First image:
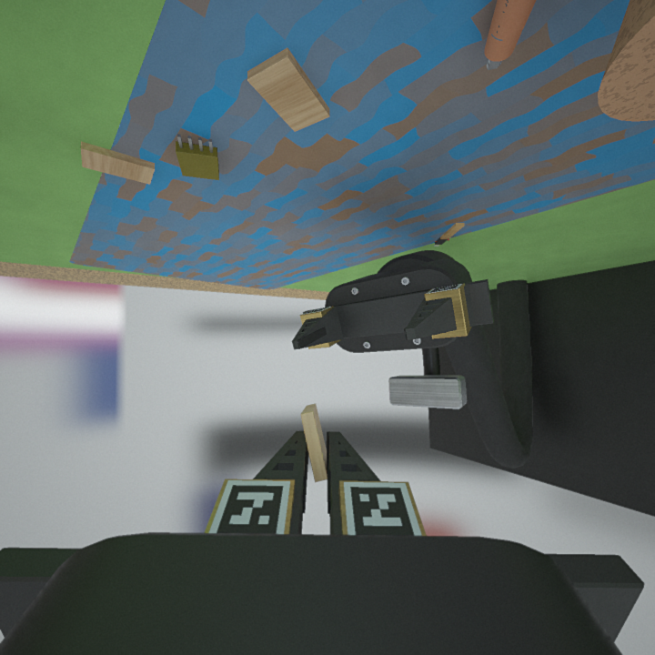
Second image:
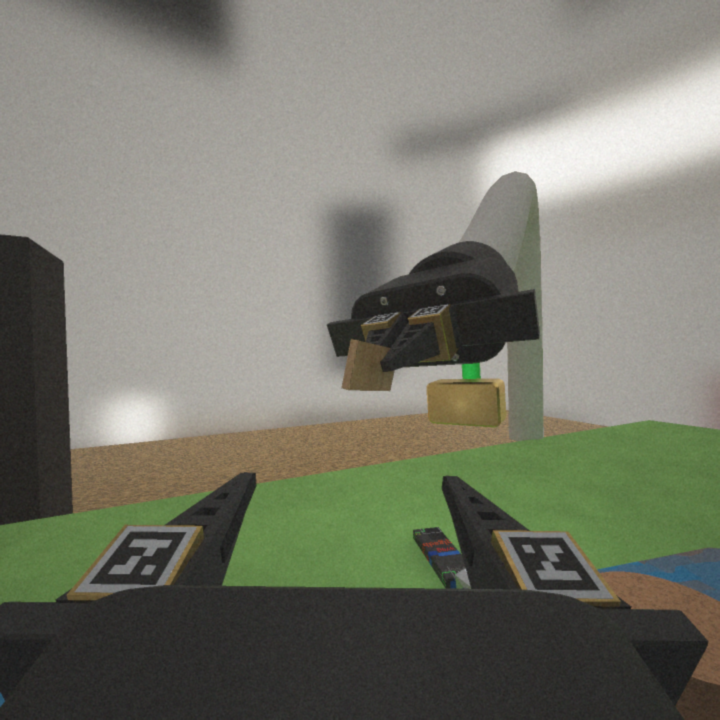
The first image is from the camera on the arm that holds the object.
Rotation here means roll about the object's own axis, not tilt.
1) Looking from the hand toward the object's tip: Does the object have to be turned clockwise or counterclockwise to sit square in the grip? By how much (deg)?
clockwise, 14 deg

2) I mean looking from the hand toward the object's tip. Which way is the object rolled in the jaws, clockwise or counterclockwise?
counterclockwise

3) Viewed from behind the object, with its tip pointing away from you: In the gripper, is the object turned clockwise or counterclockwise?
counterclockwise

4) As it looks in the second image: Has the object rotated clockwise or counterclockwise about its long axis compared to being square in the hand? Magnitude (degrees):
clockwise, 14 deg
